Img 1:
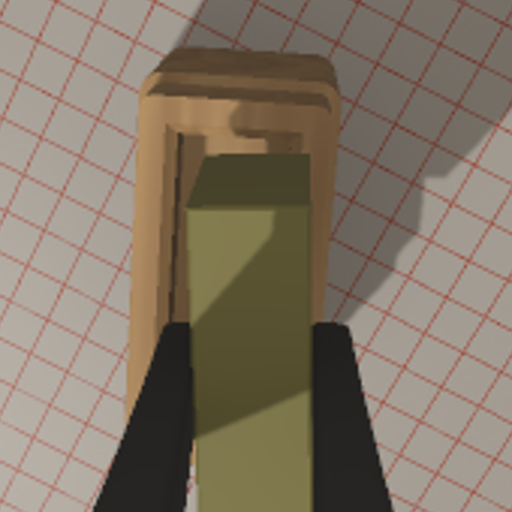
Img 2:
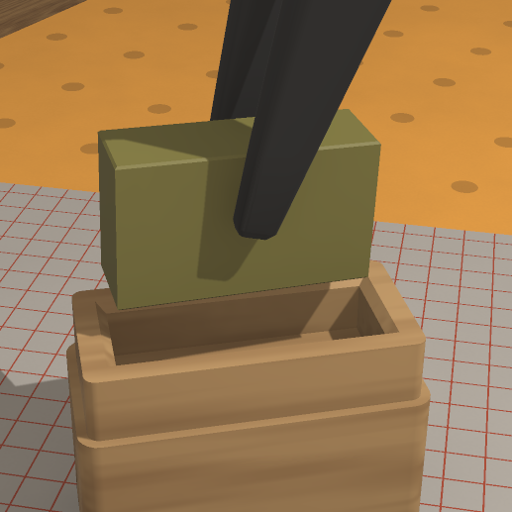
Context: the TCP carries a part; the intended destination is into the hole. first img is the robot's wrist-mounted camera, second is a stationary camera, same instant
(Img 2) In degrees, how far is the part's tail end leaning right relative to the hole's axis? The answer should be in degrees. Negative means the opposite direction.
2
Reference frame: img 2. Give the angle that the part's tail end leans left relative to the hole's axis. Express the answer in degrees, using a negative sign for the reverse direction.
-2
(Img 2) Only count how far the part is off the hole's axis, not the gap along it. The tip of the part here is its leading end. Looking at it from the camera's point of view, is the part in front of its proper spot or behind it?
behind
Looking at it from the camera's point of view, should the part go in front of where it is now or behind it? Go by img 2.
front
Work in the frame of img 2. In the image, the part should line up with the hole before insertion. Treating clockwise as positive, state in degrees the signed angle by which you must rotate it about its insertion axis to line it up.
+5°
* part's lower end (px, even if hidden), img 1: (260, 303)
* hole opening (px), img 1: (223, 291)
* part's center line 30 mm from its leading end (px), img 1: (252, 380)
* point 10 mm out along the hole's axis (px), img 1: (219, 311)
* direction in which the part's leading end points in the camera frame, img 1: [0.11, -0.27, 0.96]
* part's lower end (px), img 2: (234, 273)
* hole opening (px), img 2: (244, 316)
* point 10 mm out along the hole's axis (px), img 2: (244, 274)
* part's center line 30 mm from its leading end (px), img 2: (239, 140)
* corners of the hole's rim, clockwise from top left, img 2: (105, 305), (359, 278), (386, 327), (115, 359)
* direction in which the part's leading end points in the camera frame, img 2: [-0.04, 0.88, 0.47]
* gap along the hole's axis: 6 mm
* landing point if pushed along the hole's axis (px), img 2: (234, 299)
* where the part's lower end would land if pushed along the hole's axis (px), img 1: (262, 291)
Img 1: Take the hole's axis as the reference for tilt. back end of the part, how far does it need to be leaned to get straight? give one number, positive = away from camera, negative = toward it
-2°
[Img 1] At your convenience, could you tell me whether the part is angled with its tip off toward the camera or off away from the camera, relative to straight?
Toward
